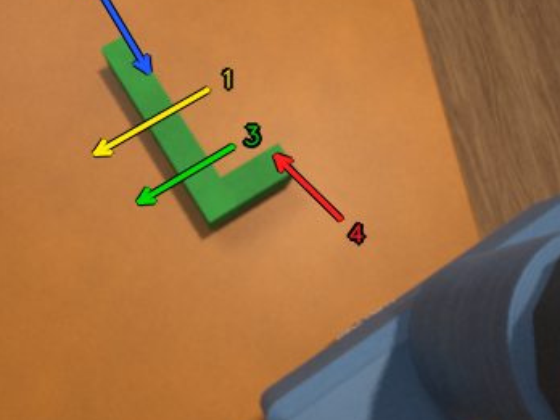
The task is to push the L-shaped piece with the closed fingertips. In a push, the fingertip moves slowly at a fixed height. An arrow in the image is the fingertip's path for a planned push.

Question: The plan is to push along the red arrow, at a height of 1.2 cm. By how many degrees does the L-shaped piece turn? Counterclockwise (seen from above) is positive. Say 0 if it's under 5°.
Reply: 6
